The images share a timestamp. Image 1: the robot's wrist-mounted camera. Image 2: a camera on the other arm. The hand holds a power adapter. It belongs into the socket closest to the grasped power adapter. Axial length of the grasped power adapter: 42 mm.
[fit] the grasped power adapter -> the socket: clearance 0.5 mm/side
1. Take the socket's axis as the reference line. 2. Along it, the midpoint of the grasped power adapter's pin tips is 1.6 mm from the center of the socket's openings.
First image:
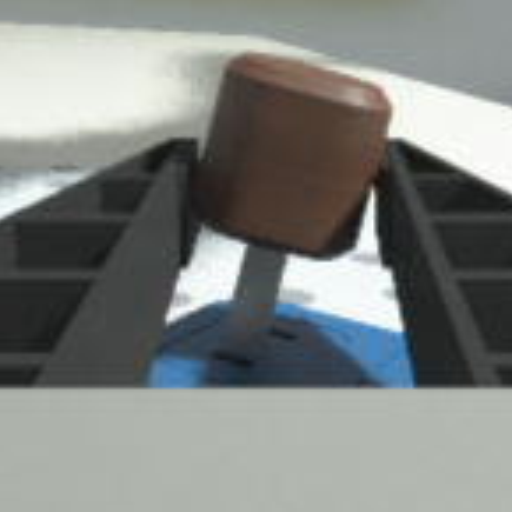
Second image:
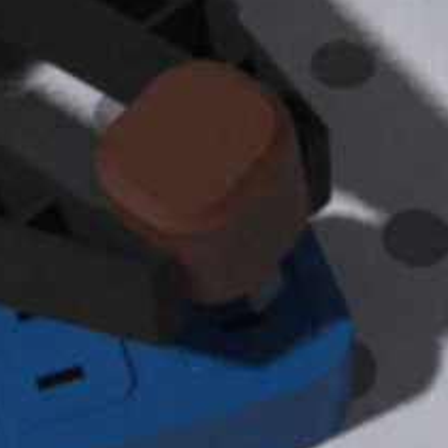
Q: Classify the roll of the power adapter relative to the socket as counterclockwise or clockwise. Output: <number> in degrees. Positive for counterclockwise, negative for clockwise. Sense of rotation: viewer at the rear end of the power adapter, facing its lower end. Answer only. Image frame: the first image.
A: 29

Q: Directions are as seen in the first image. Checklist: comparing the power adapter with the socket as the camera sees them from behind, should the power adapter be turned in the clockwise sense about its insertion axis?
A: Yes

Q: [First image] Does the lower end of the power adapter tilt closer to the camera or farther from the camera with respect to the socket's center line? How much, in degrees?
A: Farther, 1 degree
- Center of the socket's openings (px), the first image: x=255, y=345
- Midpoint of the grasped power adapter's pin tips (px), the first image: x=243, y=334
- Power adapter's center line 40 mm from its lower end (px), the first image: x=310, y=82
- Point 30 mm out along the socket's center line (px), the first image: x=268, y=151
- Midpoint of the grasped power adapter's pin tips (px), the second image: x=237, y=275
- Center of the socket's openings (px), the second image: x=230, y=290
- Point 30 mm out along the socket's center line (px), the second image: x=226, y=170
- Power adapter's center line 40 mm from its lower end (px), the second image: x=193, y=142
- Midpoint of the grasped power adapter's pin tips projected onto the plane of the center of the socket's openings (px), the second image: x=237, y=281
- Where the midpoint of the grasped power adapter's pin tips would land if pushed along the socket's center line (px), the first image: x=242, y=345

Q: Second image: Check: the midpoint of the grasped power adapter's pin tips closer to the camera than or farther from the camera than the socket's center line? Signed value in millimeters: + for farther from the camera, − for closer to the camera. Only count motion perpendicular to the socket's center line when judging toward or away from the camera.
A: 1.6

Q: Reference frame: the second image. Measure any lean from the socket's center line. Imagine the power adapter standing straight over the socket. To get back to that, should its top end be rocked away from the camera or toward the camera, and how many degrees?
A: Away from the camera, 8 degrees.

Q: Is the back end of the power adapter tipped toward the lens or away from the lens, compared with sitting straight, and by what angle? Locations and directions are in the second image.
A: Toward the lens, 8°
